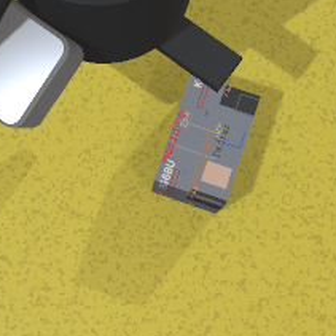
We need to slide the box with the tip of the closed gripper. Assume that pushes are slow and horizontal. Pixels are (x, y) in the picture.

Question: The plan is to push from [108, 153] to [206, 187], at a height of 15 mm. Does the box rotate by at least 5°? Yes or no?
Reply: Yes
